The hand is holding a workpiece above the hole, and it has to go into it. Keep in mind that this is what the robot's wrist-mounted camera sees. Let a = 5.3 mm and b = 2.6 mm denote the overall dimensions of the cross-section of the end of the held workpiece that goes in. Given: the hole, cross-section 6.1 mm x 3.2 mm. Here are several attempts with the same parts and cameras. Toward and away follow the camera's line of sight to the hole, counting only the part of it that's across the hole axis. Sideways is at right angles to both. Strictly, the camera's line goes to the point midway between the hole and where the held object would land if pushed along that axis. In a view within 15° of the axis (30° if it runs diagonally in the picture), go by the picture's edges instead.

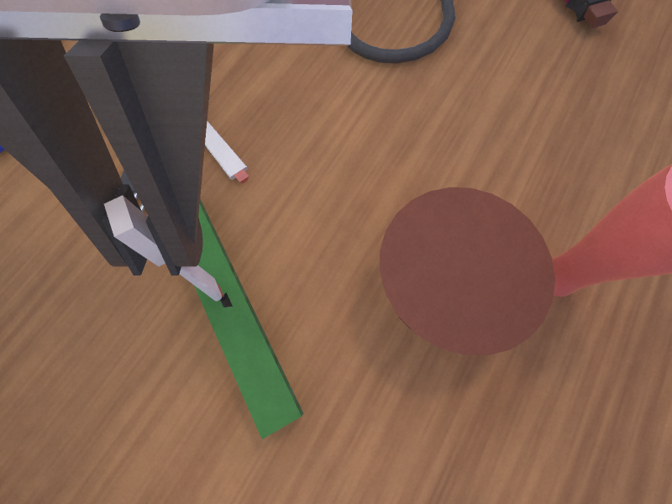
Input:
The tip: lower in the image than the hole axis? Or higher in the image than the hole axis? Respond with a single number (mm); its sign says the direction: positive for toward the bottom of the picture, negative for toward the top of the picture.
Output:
-2.8
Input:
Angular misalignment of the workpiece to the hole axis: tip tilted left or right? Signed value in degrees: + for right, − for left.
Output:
+5.9
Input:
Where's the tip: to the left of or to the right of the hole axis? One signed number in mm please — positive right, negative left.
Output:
-2.2

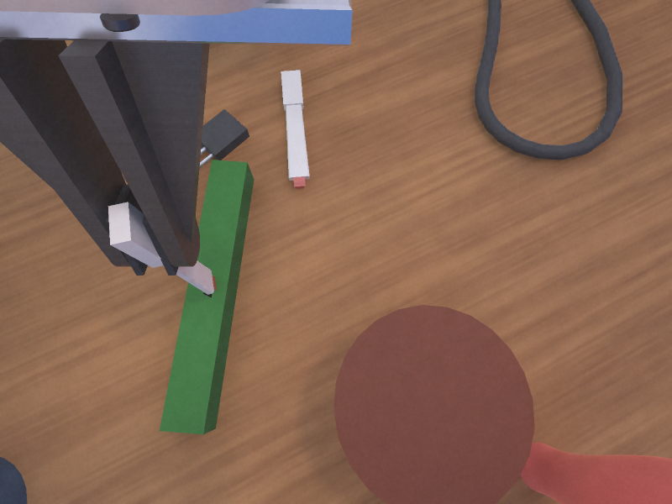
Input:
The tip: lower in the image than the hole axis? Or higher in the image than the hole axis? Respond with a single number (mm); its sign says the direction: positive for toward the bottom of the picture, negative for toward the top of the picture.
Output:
-1.8
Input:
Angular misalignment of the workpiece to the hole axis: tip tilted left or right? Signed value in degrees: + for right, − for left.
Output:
+2.3
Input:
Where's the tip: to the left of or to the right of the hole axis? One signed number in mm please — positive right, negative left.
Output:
+1.7

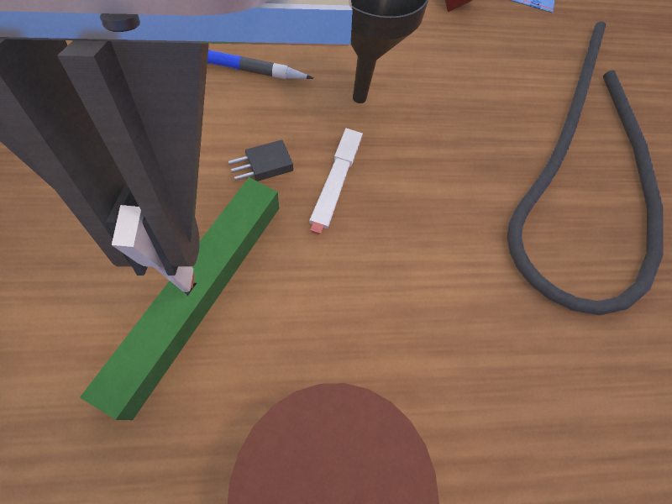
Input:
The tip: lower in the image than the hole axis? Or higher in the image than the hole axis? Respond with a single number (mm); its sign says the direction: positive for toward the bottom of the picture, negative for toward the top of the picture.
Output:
-0.4
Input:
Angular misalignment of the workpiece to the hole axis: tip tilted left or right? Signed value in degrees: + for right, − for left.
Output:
-2.5
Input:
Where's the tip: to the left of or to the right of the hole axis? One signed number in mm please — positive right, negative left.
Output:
+2.0

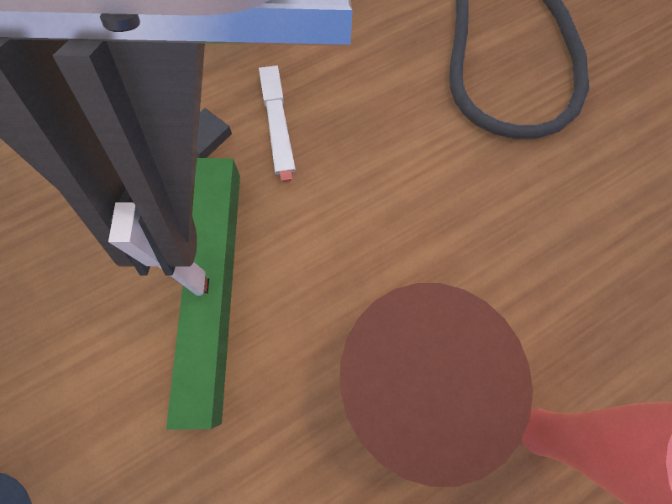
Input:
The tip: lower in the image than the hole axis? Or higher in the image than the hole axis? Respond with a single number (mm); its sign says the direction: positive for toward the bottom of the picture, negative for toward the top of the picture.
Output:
0.0
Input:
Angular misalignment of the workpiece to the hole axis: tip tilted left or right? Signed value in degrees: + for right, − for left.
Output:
0.0
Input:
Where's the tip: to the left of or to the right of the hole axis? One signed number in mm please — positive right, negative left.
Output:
0.0

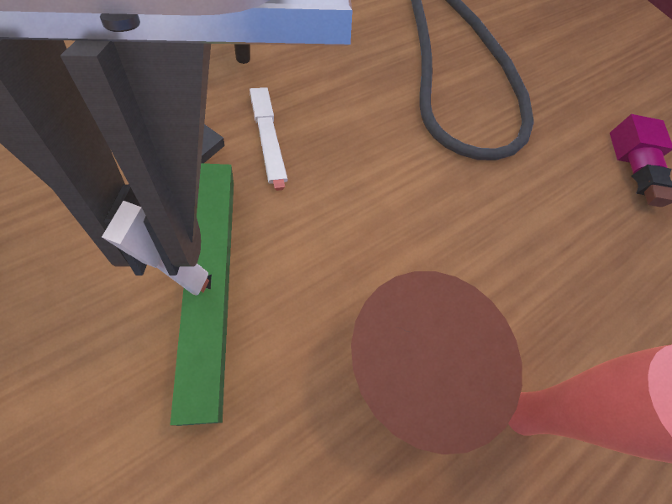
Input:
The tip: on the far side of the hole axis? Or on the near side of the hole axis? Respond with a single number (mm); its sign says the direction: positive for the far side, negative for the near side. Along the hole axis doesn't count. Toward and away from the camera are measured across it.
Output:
-1.6
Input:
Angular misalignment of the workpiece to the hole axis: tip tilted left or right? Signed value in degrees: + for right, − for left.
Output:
+9.5
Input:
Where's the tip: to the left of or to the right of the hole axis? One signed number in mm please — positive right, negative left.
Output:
-1.6

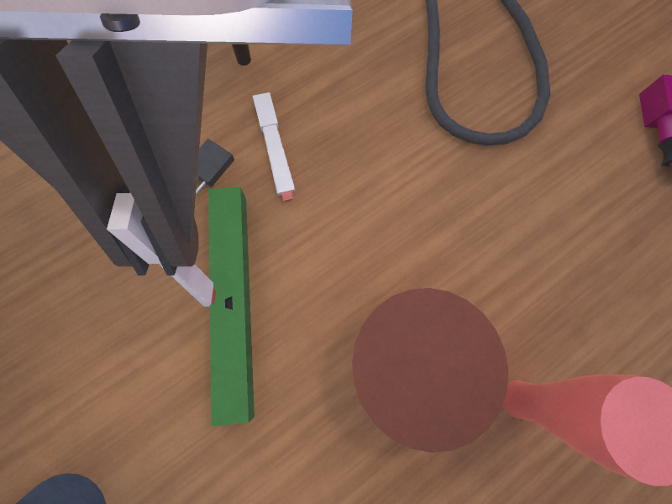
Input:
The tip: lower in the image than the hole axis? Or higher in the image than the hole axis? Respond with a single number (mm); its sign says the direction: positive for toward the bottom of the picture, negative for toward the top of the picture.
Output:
+1.4
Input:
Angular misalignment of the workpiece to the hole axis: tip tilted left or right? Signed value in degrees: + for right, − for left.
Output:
+4.3

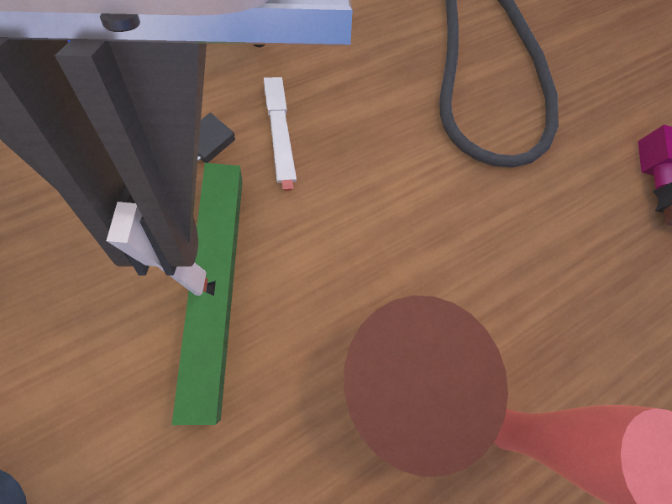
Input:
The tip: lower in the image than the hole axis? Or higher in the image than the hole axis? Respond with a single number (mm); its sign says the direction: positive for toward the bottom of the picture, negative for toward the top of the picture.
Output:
+0.6
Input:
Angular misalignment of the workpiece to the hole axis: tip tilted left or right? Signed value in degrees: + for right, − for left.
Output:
+7.0
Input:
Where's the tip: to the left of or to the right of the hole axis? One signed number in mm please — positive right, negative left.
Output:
-1.5

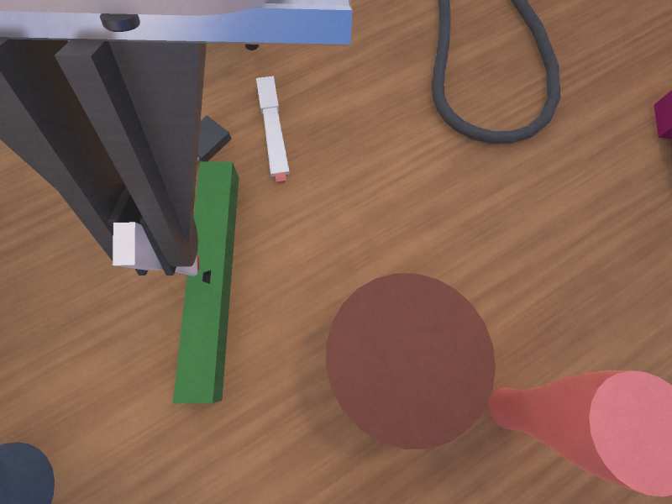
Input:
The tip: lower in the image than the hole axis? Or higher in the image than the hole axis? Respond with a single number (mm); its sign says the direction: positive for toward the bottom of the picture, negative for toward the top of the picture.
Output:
-0.8
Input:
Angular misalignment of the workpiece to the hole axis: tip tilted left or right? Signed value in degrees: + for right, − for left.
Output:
-4.0
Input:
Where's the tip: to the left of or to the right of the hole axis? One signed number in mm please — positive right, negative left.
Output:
+0.9
